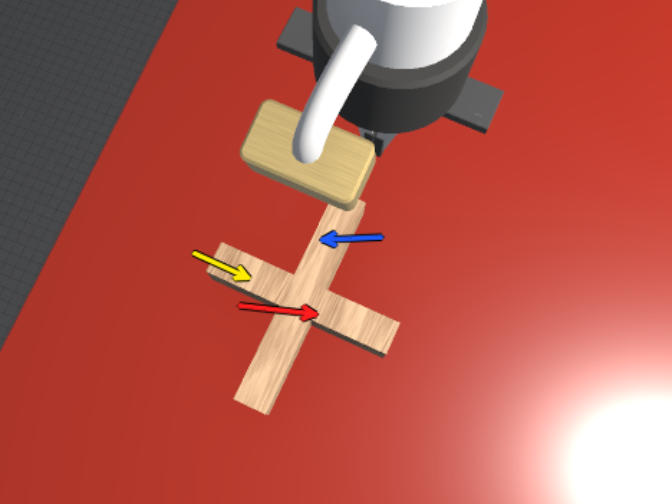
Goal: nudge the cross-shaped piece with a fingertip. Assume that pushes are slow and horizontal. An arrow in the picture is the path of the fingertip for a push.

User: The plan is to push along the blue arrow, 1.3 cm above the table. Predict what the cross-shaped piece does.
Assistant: It slides, and turns counterclockwise by about 15° (seen from above).
